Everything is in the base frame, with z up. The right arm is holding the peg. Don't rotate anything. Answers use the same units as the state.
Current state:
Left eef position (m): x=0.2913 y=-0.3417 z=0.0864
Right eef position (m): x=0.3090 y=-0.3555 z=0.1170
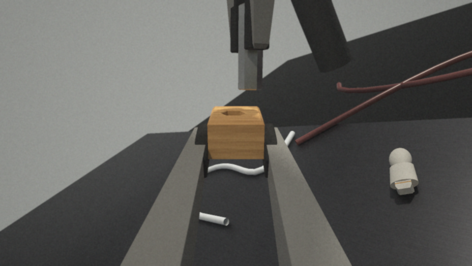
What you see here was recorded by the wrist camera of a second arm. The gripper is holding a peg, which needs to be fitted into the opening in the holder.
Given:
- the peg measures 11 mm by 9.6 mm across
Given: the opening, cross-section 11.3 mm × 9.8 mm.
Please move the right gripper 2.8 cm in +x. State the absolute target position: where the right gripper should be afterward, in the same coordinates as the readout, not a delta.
x=0.3370 y=-0.3555 z=0.1170
